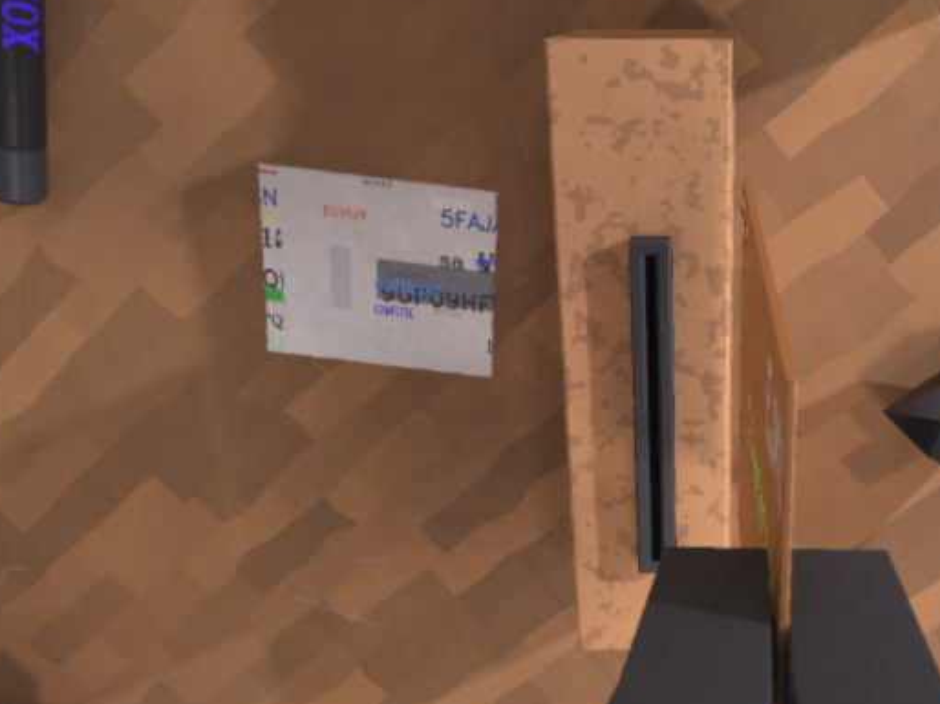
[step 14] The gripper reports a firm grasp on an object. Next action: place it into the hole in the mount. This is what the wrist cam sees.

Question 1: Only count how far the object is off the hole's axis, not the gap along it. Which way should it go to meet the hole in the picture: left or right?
Left
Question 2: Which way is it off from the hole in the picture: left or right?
Right
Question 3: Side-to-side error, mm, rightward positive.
13.0 mm
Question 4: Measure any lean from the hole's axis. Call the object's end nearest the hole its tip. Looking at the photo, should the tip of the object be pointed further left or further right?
It should be pointed further right.
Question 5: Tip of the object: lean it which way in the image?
Right
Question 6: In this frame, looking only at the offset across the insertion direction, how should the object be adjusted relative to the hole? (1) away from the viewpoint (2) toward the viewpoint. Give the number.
1
